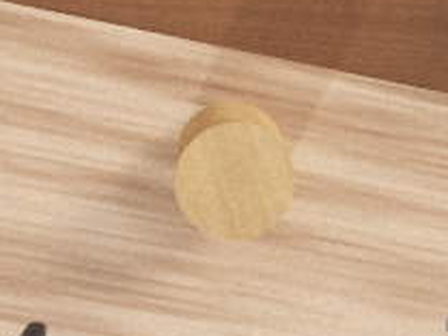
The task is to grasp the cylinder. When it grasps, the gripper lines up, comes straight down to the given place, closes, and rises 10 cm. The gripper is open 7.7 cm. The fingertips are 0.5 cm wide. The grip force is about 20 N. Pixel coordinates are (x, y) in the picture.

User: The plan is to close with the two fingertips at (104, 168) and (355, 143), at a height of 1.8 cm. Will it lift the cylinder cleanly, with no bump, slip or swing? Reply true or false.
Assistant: true
